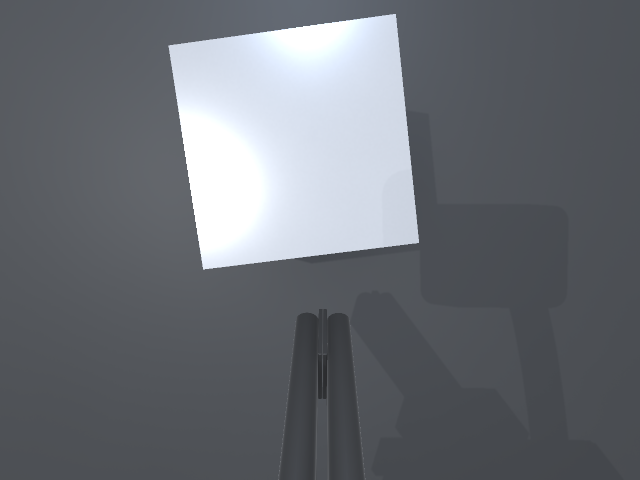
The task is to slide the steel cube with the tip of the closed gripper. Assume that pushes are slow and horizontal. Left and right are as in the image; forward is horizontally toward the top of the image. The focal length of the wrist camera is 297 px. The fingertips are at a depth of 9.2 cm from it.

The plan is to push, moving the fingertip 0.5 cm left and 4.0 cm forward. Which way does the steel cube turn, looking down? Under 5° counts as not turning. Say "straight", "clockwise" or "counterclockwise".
straight
